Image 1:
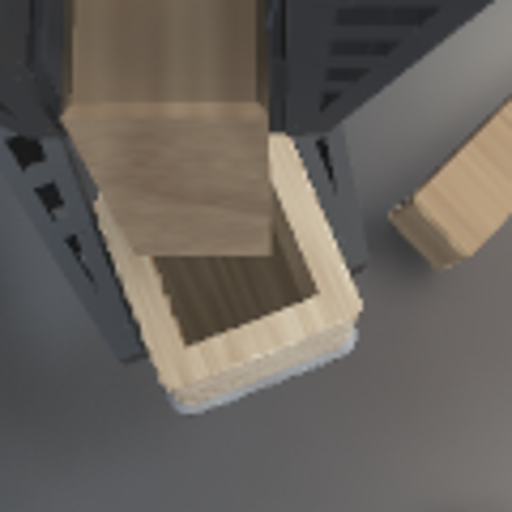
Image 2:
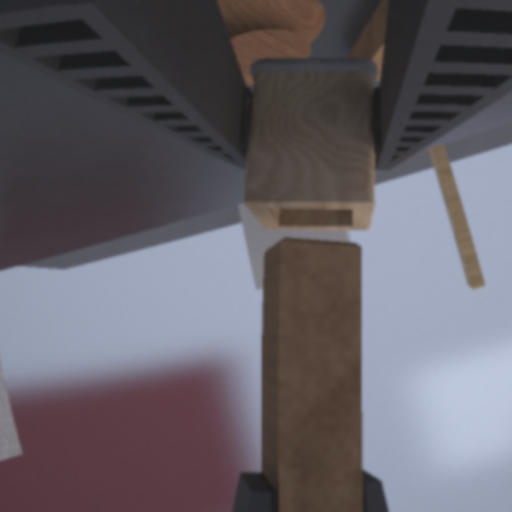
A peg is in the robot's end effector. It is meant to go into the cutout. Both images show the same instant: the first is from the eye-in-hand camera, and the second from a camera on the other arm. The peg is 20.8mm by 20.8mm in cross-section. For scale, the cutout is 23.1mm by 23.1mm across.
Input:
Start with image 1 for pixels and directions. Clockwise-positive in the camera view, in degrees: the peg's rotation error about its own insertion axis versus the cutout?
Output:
21°
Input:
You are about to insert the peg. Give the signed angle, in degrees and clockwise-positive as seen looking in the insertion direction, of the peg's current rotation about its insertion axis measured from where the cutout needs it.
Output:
+21°
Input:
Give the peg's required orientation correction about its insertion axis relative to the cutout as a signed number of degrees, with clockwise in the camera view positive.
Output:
-21°
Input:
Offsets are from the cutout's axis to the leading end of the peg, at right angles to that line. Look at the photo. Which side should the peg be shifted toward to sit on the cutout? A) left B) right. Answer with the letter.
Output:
B
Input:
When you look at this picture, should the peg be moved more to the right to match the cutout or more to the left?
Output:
right
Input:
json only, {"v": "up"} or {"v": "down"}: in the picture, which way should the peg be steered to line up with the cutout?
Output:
{"v": "down"}
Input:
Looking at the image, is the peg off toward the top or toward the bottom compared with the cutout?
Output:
It's off toward the top of the image.
